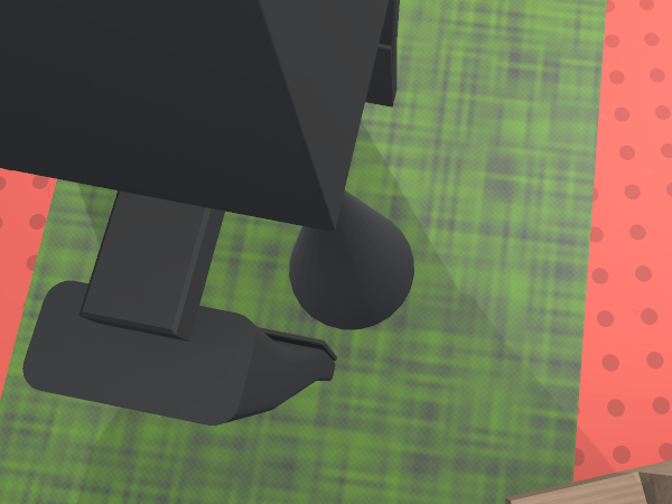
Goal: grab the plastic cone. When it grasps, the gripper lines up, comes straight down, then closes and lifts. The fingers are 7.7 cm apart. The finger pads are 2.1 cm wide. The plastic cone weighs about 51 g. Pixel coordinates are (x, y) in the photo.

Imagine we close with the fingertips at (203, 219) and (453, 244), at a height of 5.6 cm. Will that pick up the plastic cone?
Yes.
